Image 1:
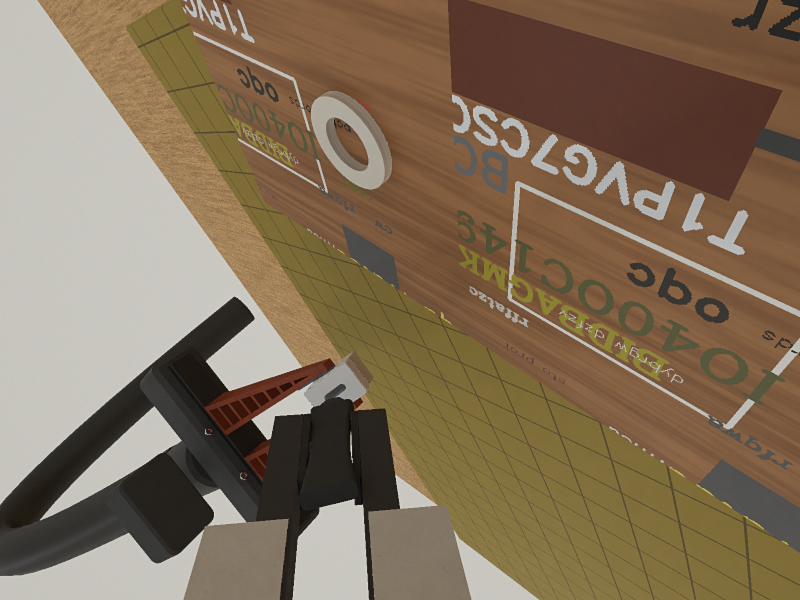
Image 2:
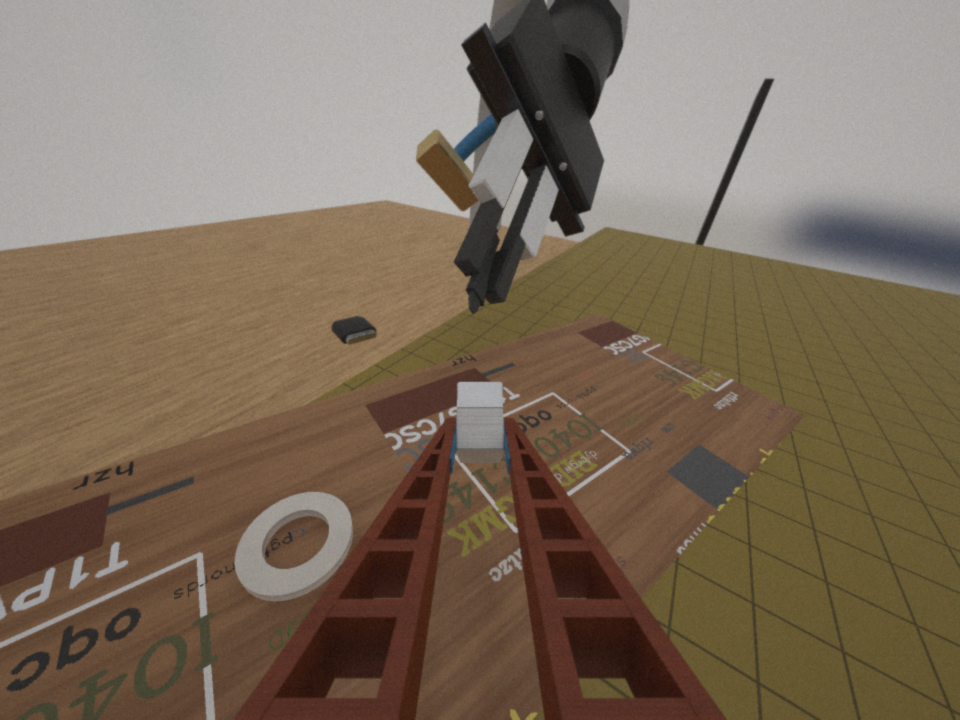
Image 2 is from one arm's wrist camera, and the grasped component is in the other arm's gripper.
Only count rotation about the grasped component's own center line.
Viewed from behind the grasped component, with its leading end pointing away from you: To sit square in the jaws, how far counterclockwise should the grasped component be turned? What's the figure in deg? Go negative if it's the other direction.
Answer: -10
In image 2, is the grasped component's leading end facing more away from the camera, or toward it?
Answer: toward
